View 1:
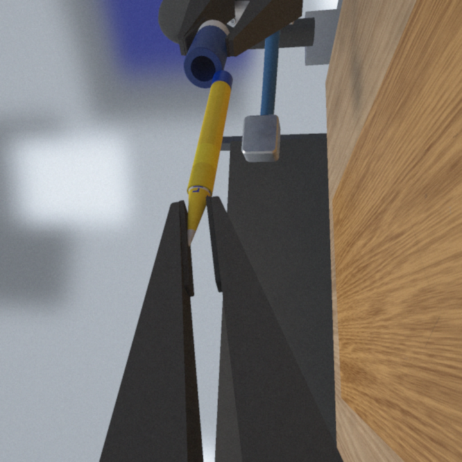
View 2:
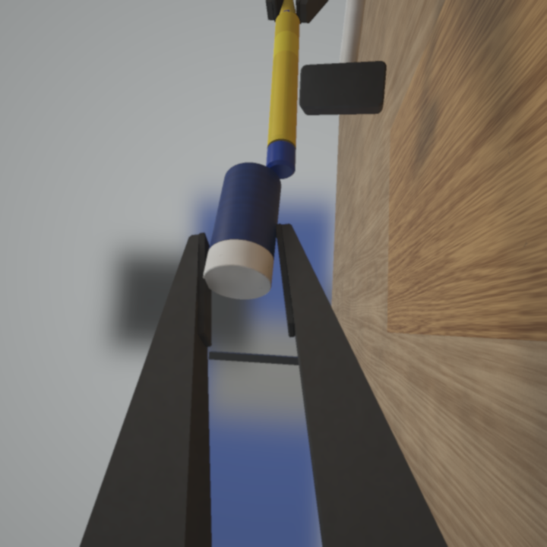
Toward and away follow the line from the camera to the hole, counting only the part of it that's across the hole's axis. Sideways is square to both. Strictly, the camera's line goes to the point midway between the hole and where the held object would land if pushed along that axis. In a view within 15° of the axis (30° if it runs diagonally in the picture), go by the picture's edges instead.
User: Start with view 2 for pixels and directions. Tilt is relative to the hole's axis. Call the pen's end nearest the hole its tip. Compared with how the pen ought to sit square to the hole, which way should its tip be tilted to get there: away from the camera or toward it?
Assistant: Toward it

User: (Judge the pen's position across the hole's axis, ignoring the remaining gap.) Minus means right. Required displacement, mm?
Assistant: 8.9 mm

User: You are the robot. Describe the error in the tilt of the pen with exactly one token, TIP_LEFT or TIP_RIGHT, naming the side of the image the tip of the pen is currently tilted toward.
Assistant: TIP_RIGHT

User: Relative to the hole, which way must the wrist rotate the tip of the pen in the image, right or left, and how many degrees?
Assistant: Left, 3 degrees

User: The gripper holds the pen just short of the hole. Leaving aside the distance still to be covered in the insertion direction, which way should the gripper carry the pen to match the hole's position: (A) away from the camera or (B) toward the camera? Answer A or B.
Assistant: A
